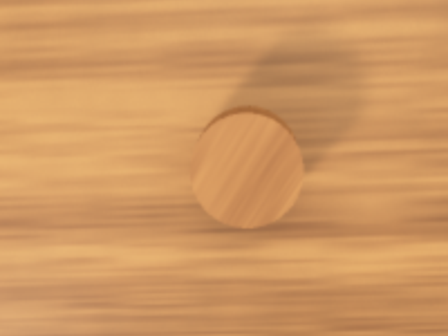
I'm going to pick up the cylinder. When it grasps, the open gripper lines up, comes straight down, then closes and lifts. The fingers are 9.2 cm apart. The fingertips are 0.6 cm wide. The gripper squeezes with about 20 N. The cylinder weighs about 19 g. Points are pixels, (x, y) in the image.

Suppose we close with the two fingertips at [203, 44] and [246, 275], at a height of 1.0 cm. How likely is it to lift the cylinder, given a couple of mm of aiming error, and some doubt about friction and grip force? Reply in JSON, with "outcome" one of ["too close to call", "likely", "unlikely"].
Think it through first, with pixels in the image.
Way in: clear.
The fingers overlap it by 1.1 cm from their tips.
Width at the pads: 4.1 cm
Once gripped, the pads press on it about 15° from head-on.
Weight: about 19 g
Center of mass: [247, 167], 0.8 cm horizontally from the middle of where it's gripped
The pads can hold that.
Answer: {"outcome": "likely"}
